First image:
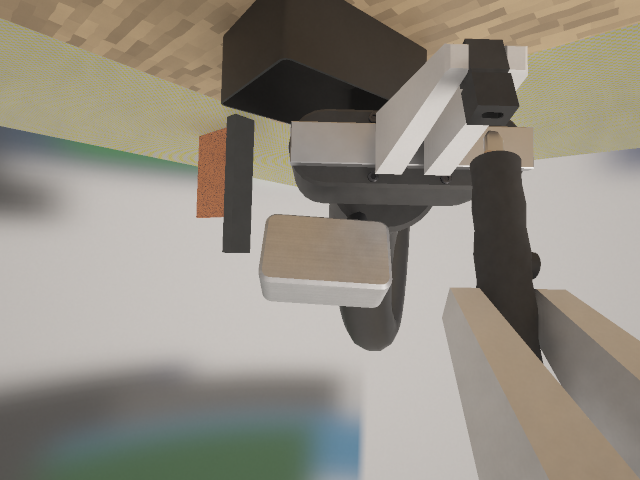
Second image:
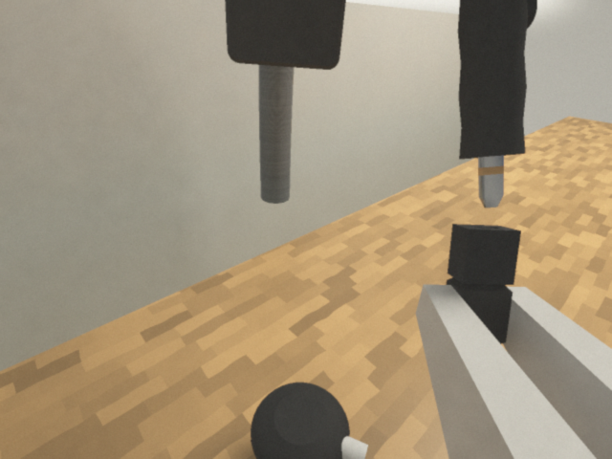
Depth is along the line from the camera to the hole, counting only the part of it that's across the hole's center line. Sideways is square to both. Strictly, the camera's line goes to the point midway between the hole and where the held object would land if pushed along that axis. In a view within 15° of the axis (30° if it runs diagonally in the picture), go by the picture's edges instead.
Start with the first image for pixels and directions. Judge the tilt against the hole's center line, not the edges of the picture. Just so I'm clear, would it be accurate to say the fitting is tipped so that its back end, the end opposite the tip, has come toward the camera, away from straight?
Yes
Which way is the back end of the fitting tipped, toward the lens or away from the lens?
Toward the lens
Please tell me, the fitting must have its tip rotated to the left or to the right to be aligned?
To the left.
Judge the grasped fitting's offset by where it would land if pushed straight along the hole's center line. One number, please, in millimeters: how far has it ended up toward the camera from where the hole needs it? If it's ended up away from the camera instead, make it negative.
-1.0 mm
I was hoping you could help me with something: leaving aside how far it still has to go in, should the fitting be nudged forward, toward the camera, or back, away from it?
forward
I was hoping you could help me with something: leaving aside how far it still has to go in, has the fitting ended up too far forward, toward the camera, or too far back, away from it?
back
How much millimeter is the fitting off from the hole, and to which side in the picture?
0.7 mm to the left
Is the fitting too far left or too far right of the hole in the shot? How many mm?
Left, 0.7 mm
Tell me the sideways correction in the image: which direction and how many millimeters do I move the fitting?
Right, 0.7 mm
